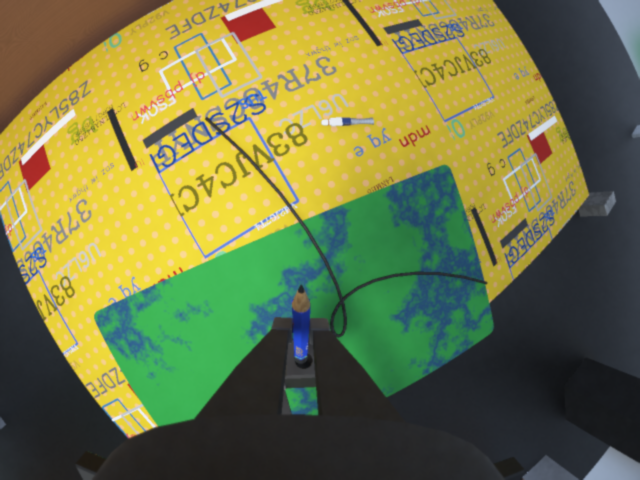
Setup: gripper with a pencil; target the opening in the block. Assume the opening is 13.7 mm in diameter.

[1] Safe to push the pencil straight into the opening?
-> No. Shift the pencil 2 mm right. Then push it straight in.
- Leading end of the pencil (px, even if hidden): (300, 357)
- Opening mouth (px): (303, 360)
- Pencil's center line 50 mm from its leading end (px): (300, 334)
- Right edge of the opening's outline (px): (312, 360)
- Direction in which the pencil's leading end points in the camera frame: [-0.06, 0.62, 0.78]
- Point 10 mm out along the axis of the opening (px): (303, 356)

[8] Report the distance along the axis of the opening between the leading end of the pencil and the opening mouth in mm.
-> Hard to tell from this far: about 0 to 19 mm. A closer look would settle it.
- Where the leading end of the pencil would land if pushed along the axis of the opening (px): (300, 361)
